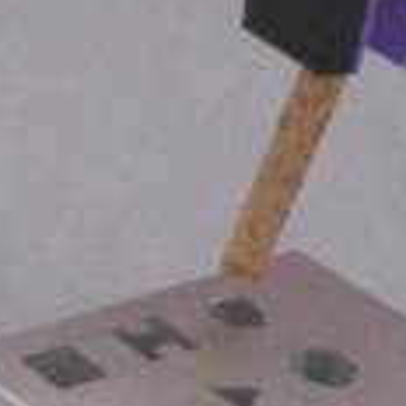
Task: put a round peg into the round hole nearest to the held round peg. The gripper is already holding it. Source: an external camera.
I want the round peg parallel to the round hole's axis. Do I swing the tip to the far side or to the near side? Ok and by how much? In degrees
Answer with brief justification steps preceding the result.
If it were straight, the round peg would be seen about 63° from end-on
It's seen about 62° from end-on
Its top leans 63 - 62 = 1° to the near side, so its tip points to the far side
So: 1 degree to the near side
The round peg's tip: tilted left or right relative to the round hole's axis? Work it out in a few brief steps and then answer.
Tip at [239, 271]
30 mm back along its center line: [316, 90]
If it were straight, that would be at [288, 81]
The difference has a component of 29.3 px right
At about 7.39 px/mm, that's 29.3 / 7.39 = 4.0 mm
Its top leans asin(4.0 / 30) = 8° that way, so its tip points left
So: Left
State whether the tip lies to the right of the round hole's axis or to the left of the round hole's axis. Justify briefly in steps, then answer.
Tip at [239, 271], round hole at [239, 311]
Gap along the axis ≈ 5.5 mm
Pushed straight in, it lands at [231, 304]
Its miss has a component of 9.5 px left
Scale that way ≈ 6.87 px/mm
Offset = 9.5 / 6.87 = 1.4 mm
So: Left
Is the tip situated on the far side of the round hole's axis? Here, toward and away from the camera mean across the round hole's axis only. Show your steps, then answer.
Tip at [239, 271], round hole at [239, 311]
Gap along the axis ≈ 5.5 mm
Pushed straight in, it lands at [231, 304]
Its miss has a component of 5.5 px to the far side
Scale that way ≈ 3.2 px/mm
Offset = 5.5 / 3.2 = 1.7 mm
So: Yes
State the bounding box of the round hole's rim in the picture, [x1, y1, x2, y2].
[210, 297, 268, 327]
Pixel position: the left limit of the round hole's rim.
[210, 305]
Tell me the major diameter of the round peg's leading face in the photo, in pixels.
44
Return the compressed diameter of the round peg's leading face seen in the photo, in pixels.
21
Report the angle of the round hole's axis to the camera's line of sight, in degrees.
62
